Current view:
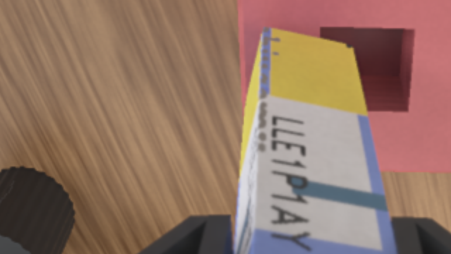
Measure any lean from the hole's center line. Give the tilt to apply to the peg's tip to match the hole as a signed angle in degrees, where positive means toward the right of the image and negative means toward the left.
+3°
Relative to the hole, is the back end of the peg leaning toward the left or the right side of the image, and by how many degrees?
Toward the right side, 3 degrees
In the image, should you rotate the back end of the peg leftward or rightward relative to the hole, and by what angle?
Leftward, 3°
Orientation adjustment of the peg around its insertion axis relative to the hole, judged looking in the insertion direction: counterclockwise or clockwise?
counterclockwise
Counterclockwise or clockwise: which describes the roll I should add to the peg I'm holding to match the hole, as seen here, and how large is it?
Counterclockwise, 14°.
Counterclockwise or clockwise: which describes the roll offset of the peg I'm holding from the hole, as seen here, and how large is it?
Clockwise, 14°.
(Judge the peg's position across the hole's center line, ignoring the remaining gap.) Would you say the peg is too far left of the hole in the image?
Yes
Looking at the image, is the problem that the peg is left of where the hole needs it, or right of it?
It's left of it.
